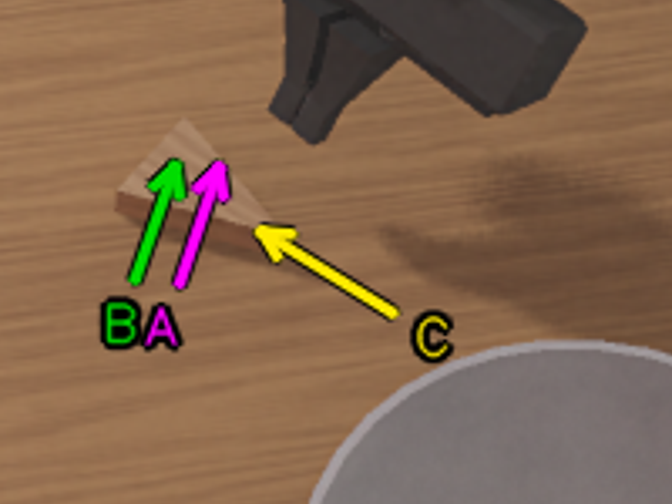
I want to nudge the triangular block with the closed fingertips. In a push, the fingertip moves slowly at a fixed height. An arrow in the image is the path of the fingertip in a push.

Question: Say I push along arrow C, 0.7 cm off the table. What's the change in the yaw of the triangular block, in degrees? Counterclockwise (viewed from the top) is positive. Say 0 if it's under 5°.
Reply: 0
